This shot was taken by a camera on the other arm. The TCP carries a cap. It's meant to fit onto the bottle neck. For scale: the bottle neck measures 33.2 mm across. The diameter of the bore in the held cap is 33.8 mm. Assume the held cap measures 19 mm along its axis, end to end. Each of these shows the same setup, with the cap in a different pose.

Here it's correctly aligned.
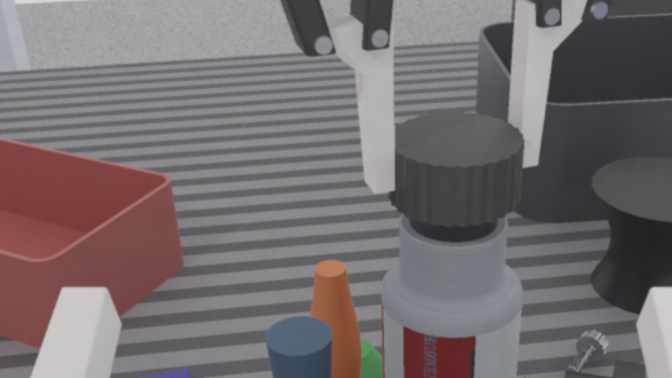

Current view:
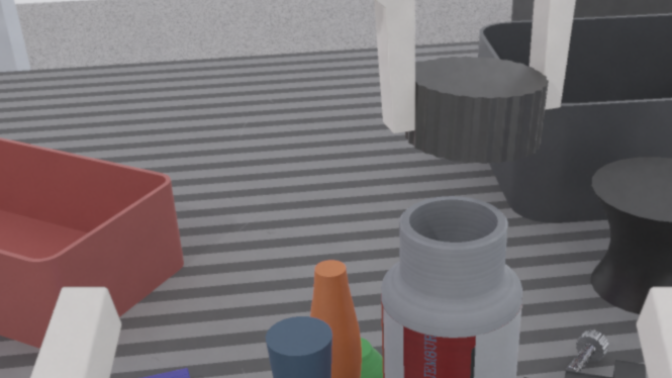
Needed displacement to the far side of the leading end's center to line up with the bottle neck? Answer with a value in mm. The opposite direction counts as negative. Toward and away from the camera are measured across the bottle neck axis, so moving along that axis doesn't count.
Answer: -3.0
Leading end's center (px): (472, 137)
